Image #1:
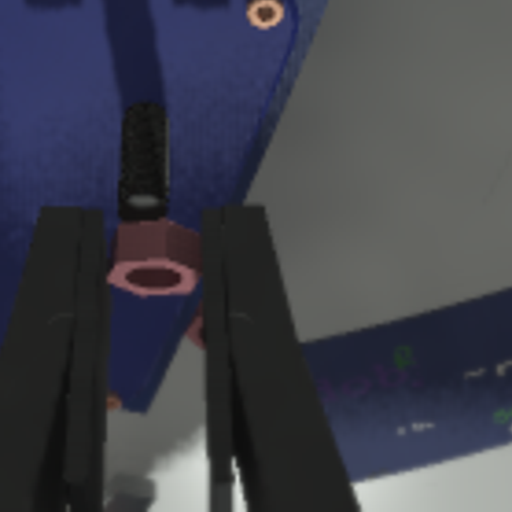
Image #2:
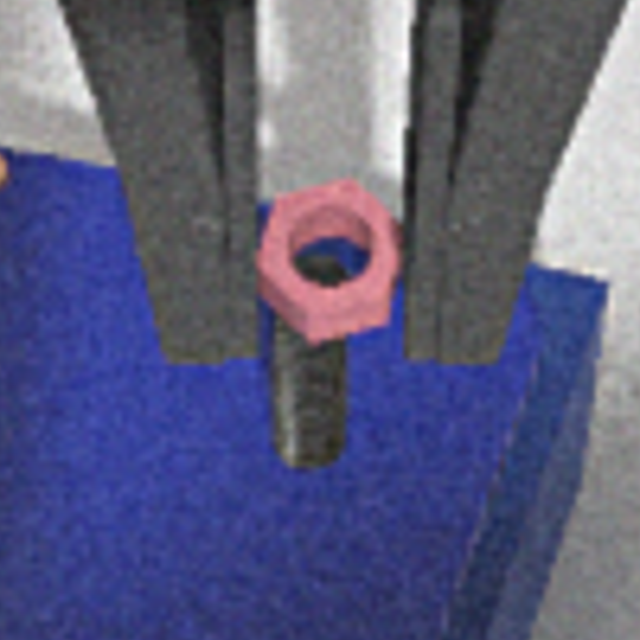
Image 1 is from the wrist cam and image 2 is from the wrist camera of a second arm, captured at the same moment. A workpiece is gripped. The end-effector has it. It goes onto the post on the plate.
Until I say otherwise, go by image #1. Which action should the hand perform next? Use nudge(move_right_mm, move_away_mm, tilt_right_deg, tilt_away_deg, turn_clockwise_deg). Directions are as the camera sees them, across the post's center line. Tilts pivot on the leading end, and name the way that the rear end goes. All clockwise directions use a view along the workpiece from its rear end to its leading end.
nudge(-1.5, -1.8, 1, -20, 0)
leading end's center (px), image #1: (155, 238)
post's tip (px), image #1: (142, 213)
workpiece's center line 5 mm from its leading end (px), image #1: (154, 277)
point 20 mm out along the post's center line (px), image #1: (138, 342)
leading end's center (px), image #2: (332, 276)
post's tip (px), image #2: (312, 279)
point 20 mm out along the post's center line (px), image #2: (316, 71)
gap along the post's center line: 2.3 mm
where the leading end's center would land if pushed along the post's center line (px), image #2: (331, 298)
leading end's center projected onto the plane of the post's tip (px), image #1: (155, 224)
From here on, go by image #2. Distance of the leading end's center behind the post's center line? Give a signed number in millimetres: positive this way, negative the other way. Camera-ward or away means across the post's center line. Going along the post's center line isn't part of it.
-1.9
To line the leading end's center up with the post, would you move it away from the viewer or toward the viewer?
away
